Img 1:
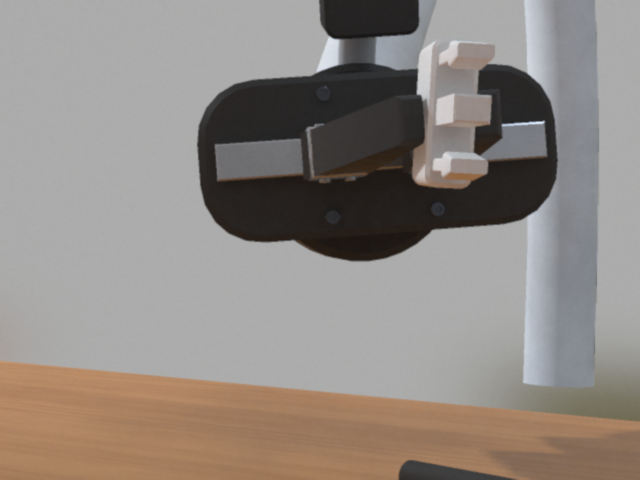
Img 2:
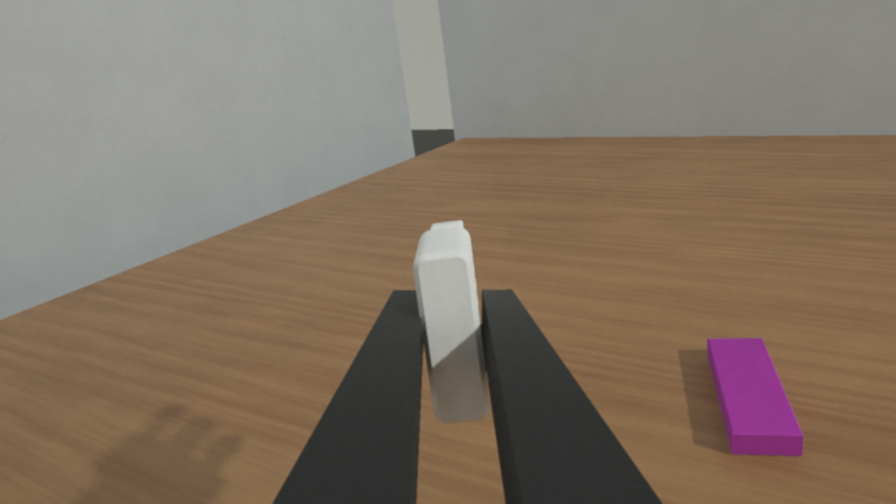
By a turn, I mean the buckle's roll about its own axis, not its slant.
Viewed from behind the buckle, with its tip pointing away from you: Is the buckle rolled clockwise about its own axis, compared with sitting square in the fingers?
No
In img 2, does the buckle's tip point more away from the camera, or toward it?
Away
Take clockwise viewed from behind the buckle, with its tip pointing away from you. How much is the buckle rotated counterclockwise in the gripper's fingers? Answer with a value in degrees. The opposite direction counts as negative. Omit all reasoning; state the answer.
7.2
